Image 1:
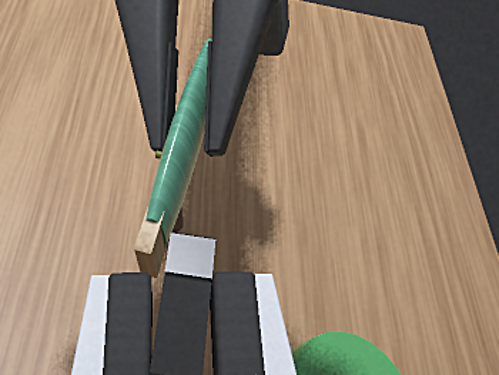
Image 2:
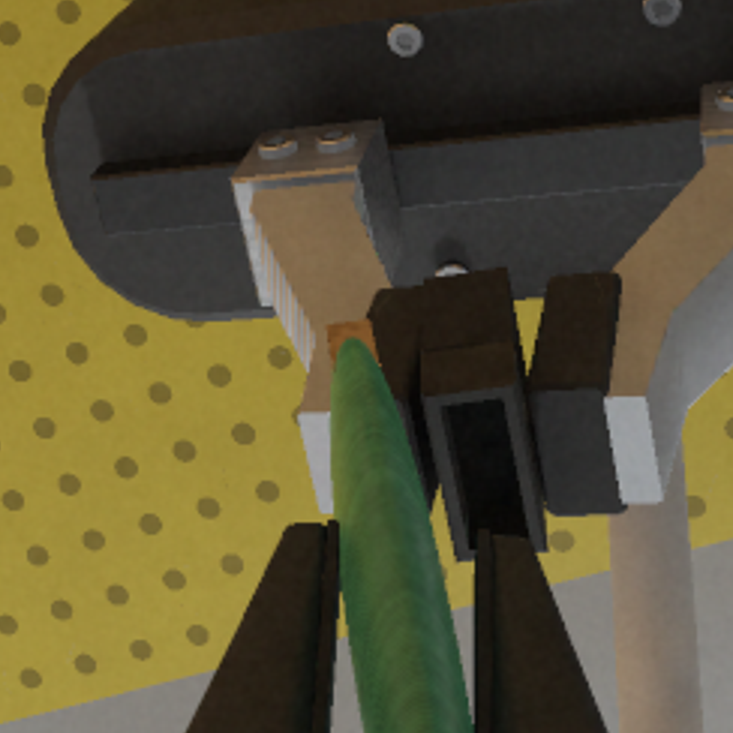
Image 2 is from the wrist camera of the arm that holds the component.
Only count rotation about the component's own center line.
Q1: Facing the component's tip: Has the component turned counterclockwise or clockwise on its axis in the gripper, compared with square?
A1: clockwise
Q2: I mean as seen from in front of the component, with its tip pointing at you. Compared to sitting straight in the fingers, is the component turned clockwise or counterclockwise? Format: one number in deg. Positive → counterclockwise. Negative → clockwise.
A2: -8
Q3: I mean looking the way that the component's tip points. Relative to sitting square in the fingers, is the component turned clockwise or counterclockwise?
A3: counterclockwise
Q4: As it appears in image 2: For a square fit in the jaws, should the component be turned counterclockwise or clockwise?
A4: clockwise
